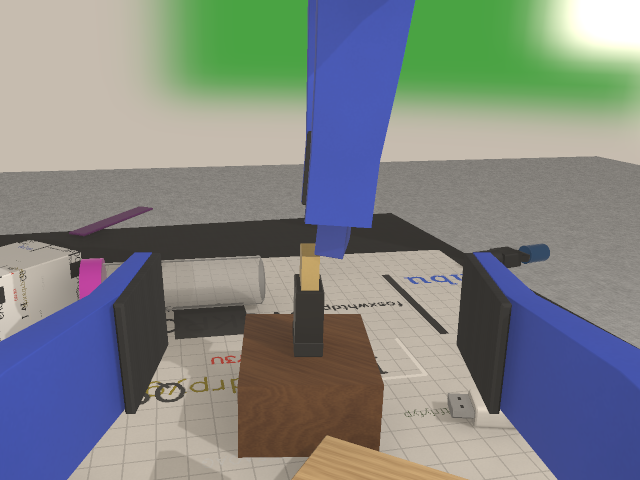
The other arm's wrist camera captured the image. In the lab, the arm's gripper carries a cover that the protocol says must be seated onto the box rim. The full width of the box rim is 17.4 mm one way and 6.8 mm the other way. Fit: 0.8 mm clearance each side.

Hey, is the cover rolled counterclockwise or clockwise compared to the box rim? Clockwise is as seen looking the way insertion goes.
clockwise
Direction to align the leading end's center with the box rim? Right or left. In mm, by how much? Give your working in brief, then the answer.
Leading end at (332, 247), box rim at (309, 249)
Gap along the axis ≈ 1.5 mm
Pushed straight on, it lands at (332, 250)
Its miss has a component of 22.6 px right
Scale that way ≈ 2.54 px/mm
Offset = 22.6 / 2.54 = 8.9 mm
So: left, 8.9 mm
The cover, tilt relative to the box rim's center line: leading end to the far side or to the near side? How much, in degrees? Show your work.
Leading end at (332, 247)
10 mm back along its center line: (335, 223)
If it were straight, that would be at (333, 222)
The difference has a component of 0.6 px to the near side
At about 0.67 px/mm, that's 0.6 / 0.67 = 0.9 mm
Its upper end leans asin(0.9 / 10) = 5° that way, so its leading end points to the far side
So: far side, 5 degrees
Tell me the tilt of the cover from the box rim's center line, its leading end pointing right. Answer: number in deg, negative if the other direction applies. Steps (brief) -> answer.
Leading end at (332, 247)
10 mm back along its center line: (335, 223)
If it were straight, that would be at (333, 222)
The difference has a component of 2.0 px right
At about 2.58 px/mm, that's 2.0 / 2.58 = 0.8 mm
Its upper end leans asin(0.8 / 10) = 5° that way, so its leading end points left
So: -5
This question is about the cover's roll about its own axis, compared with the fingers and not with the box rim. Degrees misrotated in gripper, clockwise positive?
+13°
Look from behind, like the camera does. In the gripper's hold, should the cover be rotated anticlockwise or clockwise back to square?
It should be rotated anticlockwise by 13 degrees.
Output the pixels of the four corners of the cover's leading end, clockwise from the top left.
(323, 235), (349, 239), (342, 259), (314, 255)
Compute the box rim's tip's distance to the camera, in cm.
23.7 cm
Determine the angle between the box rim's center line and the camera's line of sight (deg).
72 degrees
